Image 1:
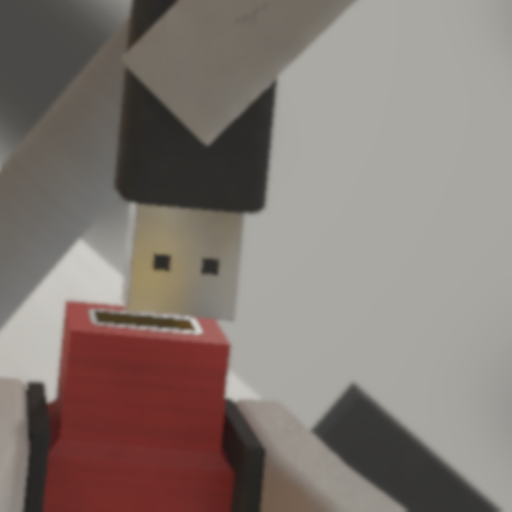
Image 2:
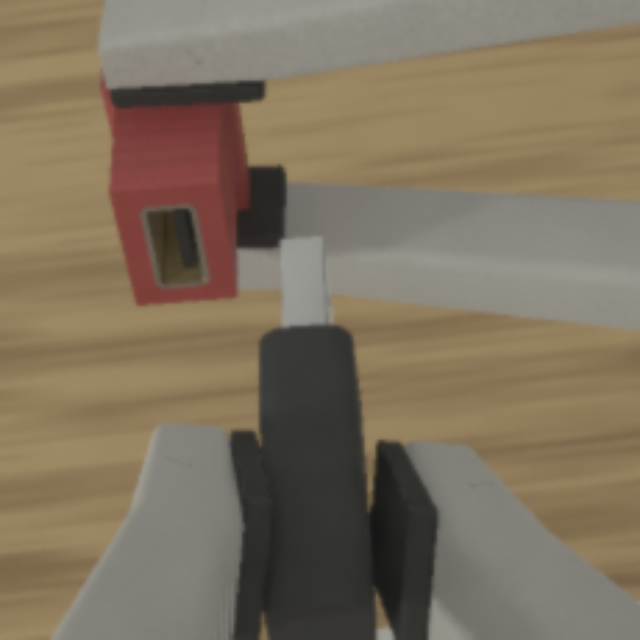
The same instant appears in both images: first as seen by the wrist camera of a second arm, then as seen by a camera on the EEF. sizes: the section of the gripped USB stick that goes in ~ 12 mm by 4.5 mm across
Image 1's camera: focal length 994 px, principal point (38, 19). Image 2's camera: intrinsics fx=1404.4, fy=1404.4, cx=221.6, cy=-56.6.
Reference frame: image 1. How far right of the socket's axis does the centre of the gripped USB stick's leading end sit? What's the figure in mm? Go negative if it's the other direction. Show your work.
Tip at (177, 311), socket at (144, 321)
Gap along the axis ≈ 5.9 mm
Pushed straight in, it lands at (171, 364)
Its miss has a component of 31.4 px right
Scale that way ≈ 8.66 px/mm
Offset = 31.4 / 8.66 = 3.6 mm
Final answer: 3.6
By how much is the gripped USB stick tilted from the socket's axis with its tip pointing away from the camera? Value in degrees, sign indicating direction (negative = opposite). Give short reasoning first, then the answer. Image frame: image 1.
If it were straight, the gripped USB stick would be seen about 73° from end-on
It's seen about 75° from end-on
Its tail end leans 75 - 73 = 2° farther from the camera, so its tip points closer to the camera
Final answer: -2
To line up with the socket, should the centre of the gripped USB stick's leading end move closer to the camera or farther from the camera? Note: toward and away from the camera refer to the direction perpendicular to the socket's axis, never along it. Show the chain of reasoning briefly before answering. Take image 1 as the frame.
Image 1: tip at (177, 311), socket at (144, 321)
Image 2: tip at (307, 273), socket at (175, 247)
Let g be the gap along the axis, d the offset away from image 1's camera, and s the offset to the right in image 1
s ≈ 3.6 mm
In image 1 it looks 1.5 mm out along the axis: 0.95 g + 0.3 d = 1.5
In image 2 it looks 13.8 mm across the axis (right is positive): -1.0 d + 0.03 s = 13.8
Solving: g = 5.9 mm, d = -13.7 mm
Final answer: Farther
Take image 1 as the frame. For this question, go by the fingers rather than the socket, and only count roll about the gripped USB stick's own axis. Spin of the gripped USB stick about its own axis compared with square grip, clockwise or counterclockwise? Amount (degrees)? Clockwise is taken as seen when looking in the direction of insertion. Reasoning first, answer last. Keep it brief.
Across its tip, its midline runs from (123, 306) to (231, 315)
Square in the fingers, that would run from (122, 303) to (232, 319)
So it's rolled about 14° counterclockwise
Final answer: 14 degrees counterclockwise
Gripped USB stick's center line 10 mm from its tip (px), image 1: (185, 220)
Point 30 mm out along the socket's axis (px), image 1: (169, 80)
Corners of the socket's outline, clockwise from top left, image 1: (93, 310), (190, 319), (197, 332), (96, 323)
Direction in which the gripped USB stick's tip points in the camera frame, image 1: [-0.09, 1.00, 0.00]
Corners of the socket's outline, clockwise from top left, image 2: (145, 211), (190, 207), (204, 281), (161, 284)
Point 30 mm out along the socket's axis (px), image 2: (170, 501)
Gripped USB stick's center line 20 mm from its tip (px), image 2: (314, 444)
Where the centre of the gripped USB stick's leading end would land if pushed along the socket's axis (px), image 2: (304, 229)
